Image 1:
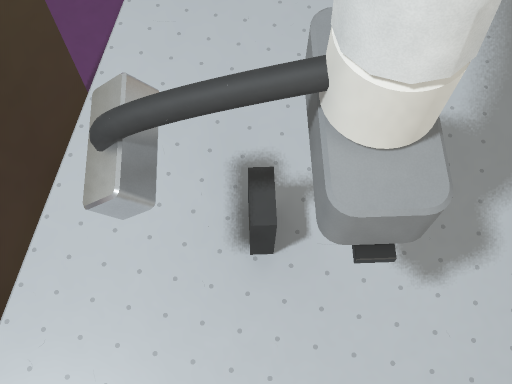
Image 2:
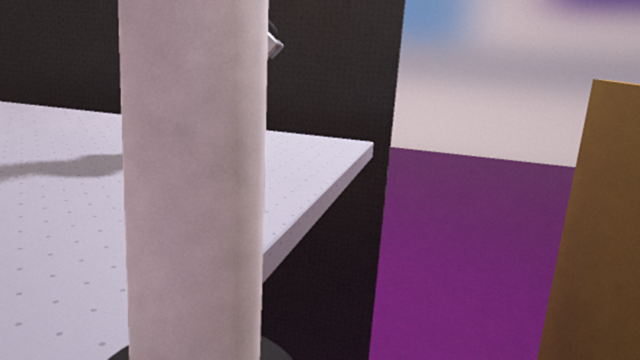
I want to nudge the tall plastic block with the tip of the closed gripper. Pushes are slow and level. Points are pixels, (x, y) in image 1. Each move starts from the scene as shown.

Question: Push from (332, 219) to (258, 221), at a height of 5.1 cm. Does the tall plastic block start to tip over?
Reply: Yes

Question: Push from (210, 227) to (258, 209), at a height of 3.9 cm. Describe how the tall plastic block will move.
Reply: It starts to tip over.
